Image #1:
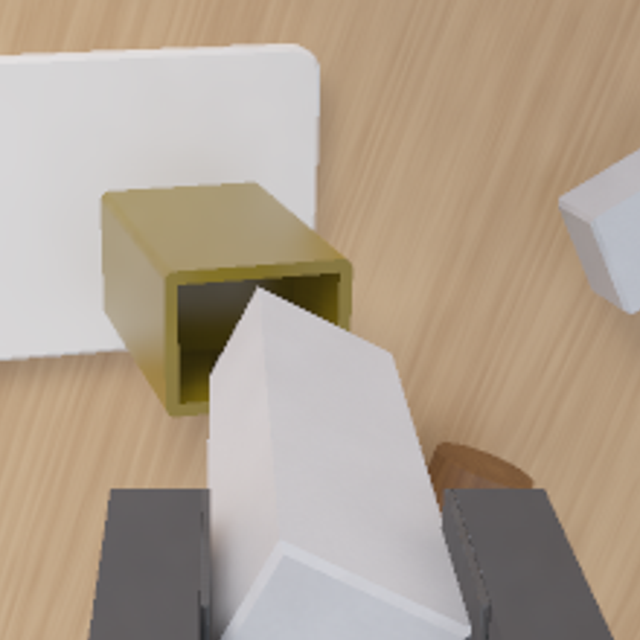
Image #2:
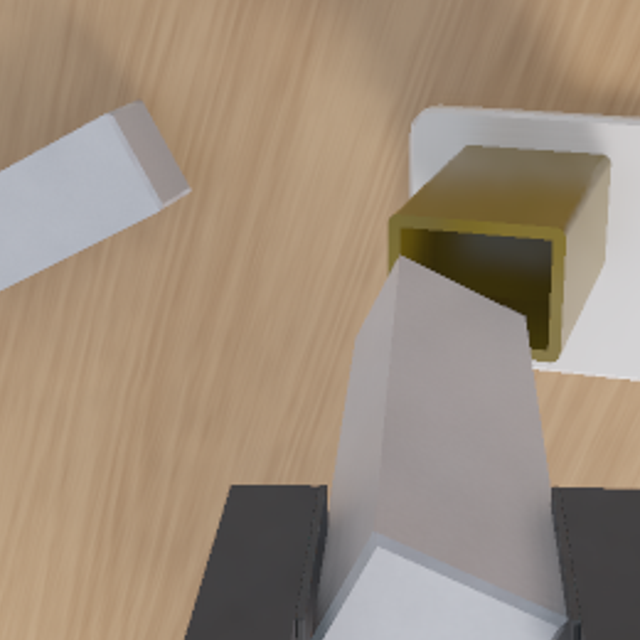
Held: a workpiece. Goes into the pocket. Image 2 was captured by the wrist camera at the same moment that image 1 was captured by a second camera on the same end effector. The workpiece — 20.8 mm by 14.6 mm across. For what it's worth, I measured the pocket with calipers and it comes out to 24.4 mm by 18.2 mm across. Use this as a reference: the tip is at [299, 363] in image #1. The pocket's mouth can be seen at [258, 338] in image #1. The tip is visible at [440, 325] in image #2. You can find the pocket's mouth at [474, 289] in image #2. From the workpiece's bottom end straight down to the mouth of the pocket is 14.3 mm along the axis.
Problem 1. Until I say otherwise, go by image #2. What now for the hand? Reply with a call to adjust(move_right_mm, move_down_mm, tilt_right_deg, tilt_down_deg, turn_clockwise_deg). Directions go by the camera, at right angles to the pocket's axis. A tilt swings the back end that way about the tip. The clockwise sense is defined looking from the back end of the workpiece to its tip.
adjust(1.8, -1.0, -15, -1, -27)
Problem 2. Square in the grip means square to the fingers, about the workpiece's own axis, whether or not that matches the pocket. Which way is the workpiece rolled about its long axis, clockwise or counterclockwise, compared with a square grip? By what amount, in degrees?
27° clockwise
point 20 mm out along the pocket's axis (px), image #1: [299, 385]
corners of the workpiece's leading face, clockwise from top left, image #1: [260, 292], [382, 353], [337, 431], [217, 372]
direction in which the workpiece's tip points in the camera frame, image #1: [0.00, -0.44, 0.90]
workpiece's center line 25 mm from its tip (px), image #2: [439, 395]
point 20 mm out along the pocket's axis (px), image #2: [442, 333]
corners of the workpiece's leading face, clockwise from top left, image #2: [402, 260], [517, 317], [476, 387], [363, 333]
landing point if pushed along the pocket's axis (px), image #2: [463, 294]
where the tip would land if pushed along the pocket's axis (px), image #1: [270, 331]
